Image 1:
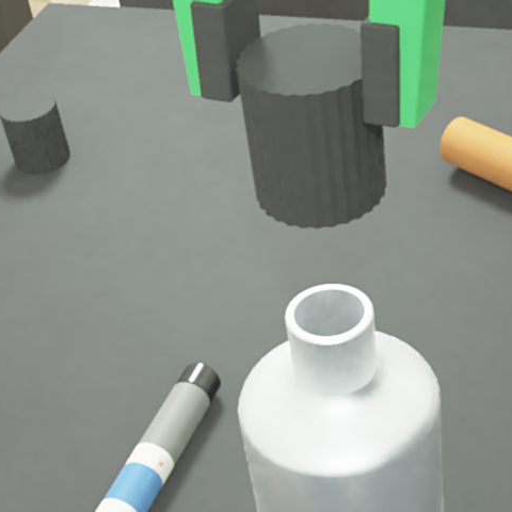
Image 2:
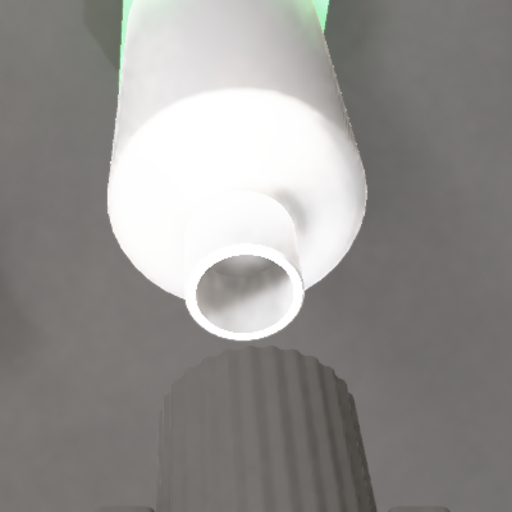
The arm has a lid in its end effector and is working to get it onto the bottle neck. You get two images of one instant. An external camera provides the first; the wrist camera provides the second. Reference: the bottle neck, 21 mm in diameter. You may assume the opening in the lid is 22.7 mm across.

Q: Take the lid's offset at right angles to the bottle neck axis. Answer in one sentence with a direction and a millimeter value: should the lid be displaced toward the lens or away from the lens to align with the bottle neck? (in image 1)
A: It should be displaced 2.6 mm toward the lens.
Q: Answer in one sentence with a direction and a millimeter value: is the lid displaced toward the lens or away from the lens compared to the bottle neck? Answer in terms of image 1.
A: It is displaced 2.6 mm away from the lens.
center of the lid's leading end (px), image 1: x=321, y=188
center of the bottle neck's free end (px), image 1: x=329, y=312
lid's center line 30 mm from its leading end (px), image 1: x=308, y=66
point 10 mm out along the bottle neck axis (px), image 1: x=325, y=280
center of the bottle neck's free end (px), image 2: x=244, y=294
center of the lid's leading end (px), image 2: x=257, y=421
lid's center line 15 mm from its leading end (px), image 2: x=264, y=503
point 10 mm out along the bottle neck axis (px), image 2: x=247, y=331
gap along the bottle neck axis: 33.9 mm
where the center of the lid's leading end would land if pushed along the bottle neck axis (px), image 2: x=245, y=281
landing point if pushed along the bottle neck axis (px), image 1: x=333, y=304
